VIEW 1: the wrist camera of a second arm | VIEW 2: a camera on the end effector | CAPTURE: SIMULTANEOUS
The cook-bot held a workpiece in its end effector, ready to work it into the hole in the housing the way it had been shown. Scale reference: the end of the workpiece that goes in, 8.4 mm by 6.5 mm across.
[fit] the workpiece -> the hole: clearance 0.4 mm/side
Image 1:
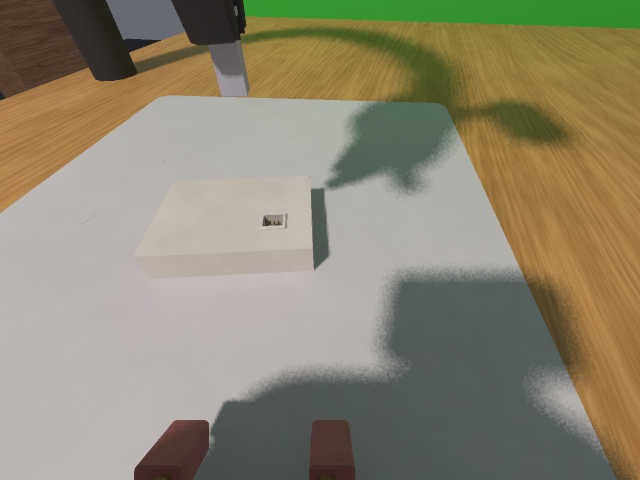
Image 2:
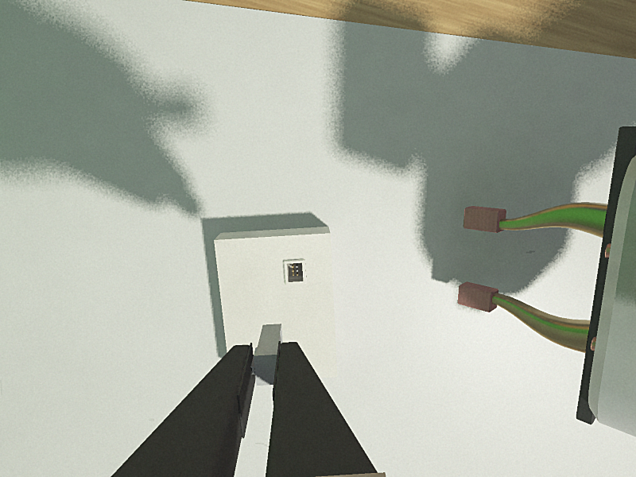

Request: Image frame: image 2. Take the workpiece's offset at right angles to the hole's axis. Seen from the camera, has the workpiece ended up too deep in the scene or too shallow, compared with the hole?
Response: Too deep

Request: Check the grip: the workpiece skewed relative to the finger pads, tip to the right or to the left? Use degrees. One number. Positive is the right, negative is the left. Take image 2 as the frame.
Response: 0.3

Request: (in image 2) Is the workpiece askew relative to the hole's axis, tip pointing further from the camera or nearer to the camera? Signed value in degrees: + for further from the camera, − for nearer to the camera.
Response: -0.3

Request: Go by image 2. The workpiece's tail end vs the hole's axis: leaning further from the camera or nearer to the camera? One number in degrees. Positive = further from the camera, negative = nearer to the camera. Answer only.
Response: 0.3

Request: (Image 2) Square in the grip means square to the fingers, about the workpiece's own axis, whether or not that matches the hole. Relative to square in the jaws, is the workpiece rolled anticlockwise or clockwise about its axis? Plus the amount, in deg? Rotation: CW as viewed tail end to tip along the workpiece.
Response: 0.0°

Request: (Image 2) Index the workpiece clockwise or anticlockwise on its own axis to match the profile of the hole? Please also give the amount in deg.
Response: 0.2° anticlockwise
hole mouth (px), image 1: (272, 220)
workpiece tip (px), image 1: (236, 93)
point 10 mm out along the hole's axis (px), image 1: (269, 203)
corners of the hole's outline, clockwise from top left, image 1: (263, 215), (283, 214), (282, 225), (262, 226)
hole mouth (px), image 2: (295, 272)
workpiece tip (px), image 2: (273, 334)
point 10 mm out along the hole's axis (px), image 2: (294, 279)
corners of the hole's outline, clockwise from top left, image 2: (286, 263), (302, 262), (303, 281), (288, 282)
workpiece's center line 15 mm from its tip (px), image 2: (269, 356)
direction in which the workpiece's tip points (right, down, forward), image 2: [-0.02, -0.23, 0.97]
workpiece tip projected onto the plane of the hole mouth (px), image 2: (281, 284)
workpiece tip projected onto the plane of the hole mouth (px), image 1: (262, 211)

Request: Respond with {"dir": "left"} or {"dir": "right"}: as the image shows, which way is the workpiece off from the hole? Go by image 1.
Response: {"dir": "left"}

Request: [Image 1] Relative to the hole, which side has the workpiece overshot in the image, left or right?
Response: Left
